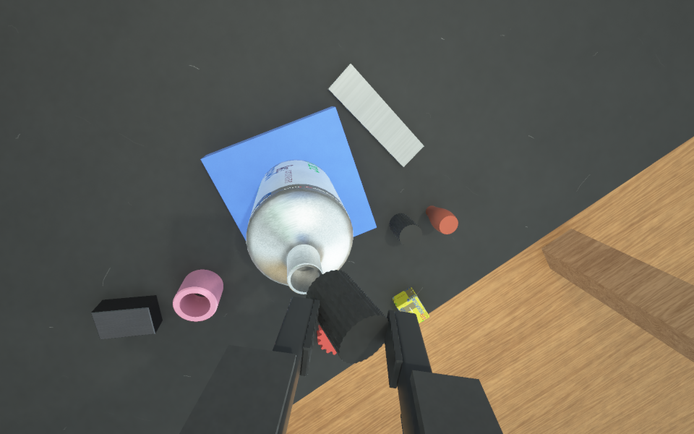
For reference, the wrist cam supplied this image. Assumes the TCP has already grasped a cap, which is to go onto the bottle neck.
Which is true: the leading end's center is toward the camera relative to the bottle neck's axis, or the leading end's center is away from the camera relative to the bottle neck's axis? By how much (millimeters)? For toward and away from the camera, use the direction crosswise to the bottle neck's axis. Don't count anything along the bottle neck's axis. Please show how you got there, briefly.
Leading end at (329, 291), bottle neck at (305, 279)
Gap along the axis ≈ 8.7 mm
Pushed straight on, it lands at (326, 280)
Its miss has a component of 4.4 px away from the camera
Scale that way ≈ 1.92 px/mm
Offset = 4.4 / 1.92 = 2.3 mm
Final answer: away, 2.3 mm

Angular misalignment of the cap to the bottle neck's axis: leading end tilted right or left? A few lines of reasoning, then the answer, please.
Leading end at (329, 291)
20 mm back along its center line: (353, 323)
If it were straight, that would be at (336, 323)
The difference has a component of 17.1 px right
At about 2.73 px/mm, that's 17.1 / 2.73 = 6.3 mm
Its back end leans asin(6.3 / 20) = 18° that way, so its leading end points left
Final answer: left

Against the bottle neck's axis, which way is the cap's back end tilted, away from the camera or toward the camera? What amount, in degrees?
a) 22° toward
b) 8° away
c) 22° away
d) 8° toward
b
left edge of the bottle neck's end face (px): (287, 282)
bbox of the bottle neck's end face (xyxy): [287, 263, 323, 294]
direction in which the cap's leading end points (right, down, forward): [-0.49, -0.40, 0.77]
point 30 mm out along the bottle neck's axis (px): (310, 325)
